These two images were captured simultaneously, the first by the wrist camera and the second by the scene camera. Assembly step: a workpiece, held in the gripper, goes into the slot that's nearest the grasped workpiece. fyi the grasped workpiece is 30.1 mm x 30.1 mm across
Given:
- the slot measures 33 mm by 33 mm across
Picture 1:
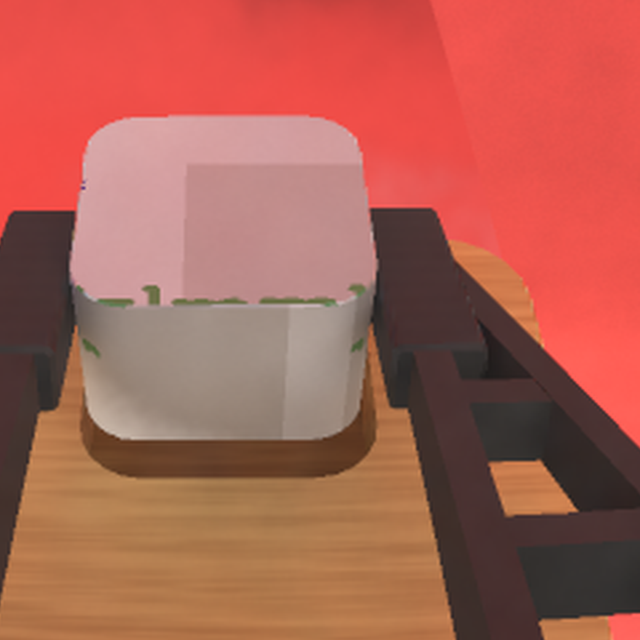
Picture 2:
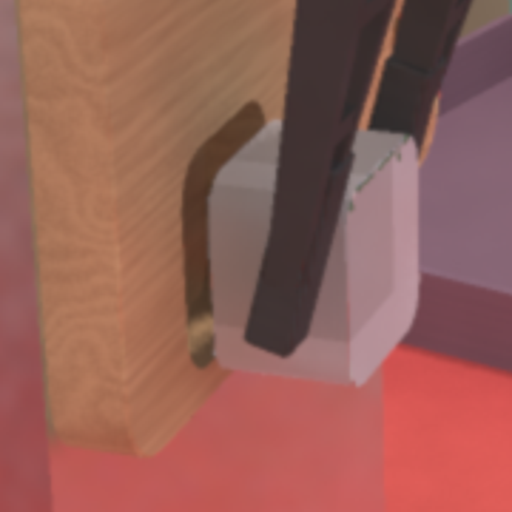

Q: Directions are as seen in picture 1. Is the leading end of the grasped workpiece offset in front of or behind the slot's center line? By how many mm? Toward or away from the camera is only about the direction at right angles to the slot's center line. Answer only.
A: behind, 1 mm
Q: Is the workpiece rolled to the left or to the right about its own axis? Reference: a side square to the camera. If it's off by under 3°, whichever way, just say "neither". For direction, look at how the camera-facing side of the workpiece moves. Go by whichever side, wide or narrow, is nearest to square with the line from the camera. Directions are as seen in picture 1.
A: neither
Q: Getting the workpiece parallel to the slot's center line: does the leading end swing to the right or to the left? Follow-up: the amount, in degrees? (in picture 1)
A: 0°
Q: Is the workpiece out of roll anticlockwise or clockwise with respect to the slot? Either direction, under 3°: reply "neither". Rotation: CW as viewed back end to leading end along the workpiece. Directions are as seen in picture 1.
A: neither
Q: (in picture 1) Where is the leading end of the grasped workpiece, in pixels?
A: [223, 338]
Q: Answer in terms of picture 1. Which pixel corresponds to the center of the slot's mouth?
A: [228, 364]
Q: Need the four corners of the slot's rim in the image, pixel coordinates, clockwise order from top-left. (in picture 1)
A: [96, 266], [357, 265], [383, 476], [74, 478]
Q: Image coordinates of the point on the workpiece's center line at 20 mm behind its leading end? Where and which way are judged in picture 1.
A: [223, 205]
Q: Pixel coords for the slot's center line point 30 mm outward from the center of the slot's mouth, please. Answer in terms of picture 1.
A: [227, 160]
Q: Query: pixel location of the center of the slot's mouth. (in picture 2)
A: [227, 234]
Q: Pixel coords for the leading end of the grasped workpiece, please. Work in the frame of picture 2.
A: [249, 243]
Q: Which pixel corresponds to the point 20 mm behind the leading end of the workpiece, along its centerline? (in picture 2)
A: [380, 260]
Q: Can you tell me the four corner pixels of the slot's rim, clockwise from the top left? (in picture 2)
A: [178, 165], [265, 85], [272, 296], [189, 386]
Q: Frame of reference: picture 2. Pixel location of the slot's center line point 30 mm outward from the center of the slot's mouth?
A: [425, 259]
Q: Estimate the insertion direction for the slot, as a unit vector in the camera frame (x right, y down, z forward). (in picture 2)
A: [-0.95, -0.16, 0.27]
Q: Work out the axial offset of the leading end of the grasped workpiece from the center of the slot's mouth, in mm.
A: 3 mm
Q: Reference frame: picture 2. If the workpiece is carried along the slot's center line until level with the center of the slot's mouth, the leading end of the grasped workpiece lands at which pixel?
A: [229, 241]
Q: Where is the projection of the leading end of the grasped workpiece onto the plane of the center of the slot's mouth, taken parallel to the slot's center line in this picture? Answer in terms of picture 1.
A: [223, 356]
